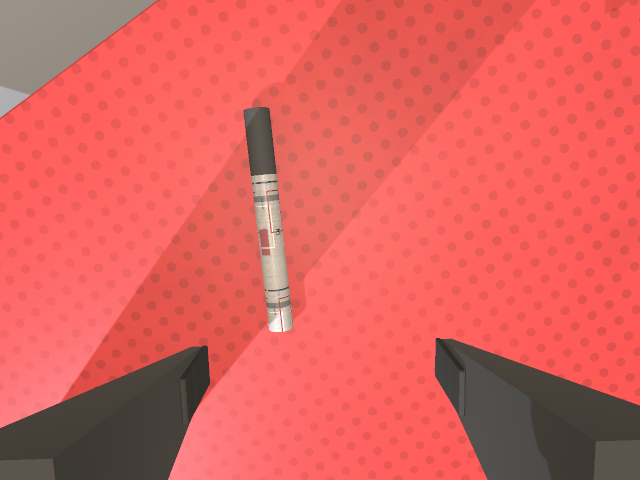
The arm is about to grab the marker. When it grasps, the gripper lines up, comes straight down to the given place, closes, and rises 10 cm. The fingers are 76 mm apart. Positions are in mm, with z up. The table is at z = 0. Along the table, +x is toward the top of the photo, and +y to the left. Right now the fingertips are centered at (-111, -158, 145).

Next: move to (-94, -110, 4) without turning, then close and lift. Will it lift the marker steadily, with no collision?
Yes.

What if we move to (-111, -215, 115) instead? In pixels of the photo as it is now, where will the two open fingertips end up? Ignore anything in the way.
(368, 333) and (556, 327)

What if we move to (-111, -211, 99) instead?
(355, 320) and (527, 315)

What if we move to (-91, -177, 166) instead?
(257, 330) and (526, 321)

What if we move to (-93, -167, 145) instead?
(236, 314) and (465, 307)

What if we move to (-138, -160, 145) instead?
(218, 439) and (438, 432)

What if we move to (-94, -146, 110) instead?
(199, 290) and (384, 284)

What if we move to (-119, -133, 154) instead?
(124, 401) and (363, 394)

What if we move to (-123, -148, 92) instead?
(216, 341) and (381, 336)
